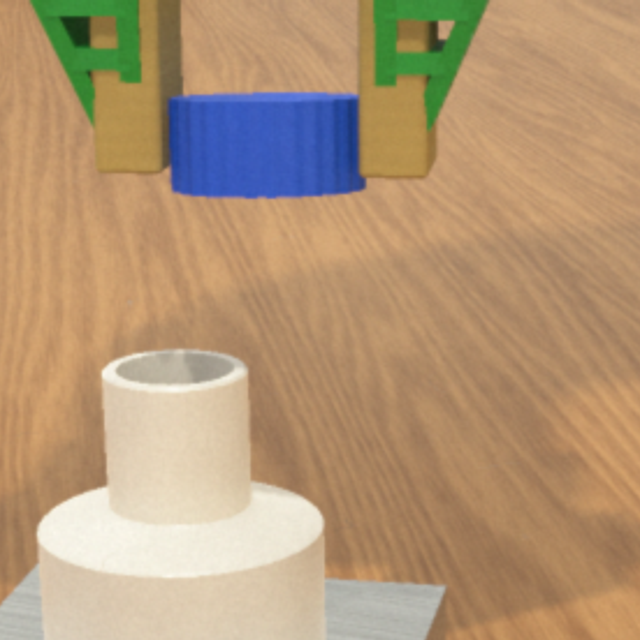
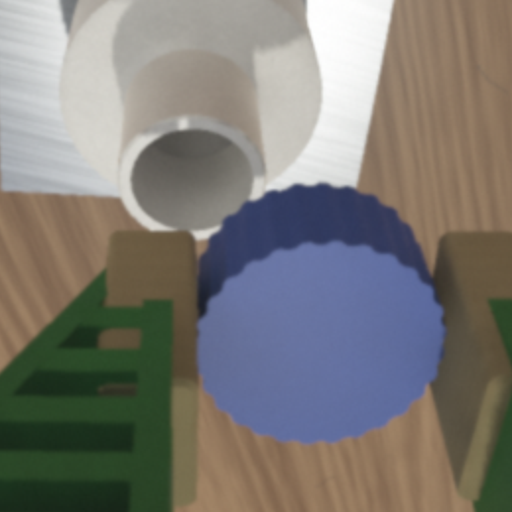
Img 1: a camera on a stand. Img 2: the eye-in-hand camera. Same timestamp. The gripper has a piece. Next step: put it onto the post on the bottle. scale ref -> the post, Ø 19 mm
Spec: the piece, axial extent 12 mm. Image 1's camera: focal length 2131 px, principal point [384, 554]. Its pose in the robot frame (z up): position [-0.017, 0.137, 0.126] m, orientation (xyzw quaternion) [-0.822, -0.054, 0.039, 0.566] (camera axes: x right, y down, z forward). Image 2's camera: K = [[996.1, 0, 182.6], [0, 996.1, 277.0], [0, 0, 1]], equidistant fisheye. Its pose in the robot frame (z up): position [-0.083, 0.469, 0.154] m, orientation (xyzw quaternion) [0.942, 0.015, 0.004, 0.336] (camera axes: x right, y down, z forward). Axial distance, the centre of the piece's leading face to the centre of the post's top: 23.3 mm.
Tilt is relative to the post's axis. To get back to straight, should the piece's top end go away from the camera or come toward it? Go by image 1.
Toward
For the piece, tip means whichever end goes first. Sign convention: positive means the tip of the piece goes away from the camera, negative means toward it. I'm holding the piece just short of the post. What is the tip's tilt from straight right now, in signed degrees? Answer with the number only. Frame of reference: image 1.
-6
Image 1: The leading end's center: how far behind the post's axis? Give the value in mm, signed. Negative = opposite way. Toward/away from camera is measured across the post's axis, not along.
0.2
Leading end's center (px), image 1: [269, 189]
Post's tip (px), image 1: [175, 368]
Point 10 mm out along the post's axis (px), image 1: [172, 293]
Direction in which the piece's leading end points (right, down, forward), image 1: [0.01, 0.97, 0.26]
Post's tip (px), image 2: [192, 181]
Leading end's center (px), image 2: [311, 284]
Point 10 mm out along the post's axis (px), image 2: [192, 229]
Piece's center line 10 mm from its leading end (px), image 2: [319, 341]
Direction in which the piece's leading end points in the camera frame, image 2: [0.02, -0.55, 0.84]
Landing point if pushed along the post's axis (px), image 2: [292, 165]
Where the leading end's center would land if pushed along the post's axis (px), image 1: [272, 365]
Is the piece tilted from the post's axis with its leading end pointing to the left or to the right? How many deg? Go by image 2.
0°
